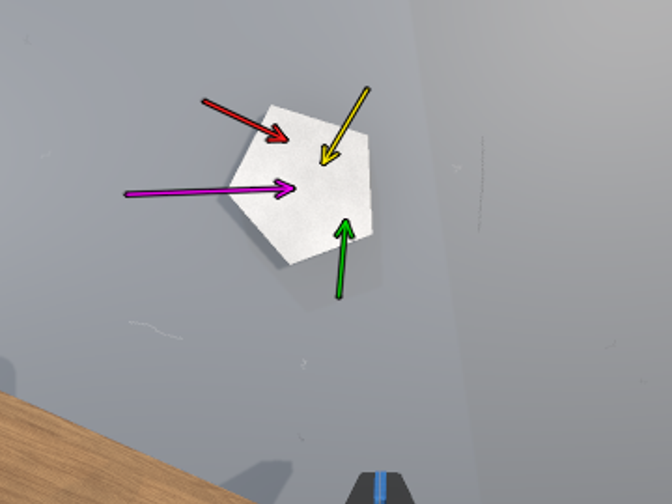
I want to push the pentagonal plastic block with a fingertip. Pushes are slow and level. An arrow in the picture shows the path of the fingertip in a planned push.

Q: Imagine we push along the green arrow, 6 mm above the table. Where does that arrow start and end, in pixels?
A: From (338, 296) to (345, 221)

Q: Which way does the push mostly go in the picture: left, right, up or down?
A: up

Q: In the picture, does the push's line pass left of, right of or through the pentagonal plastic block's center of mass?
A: Right of it

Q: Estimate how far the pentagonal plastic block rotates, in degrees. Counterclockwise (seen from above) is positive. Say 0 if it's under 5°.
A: 11
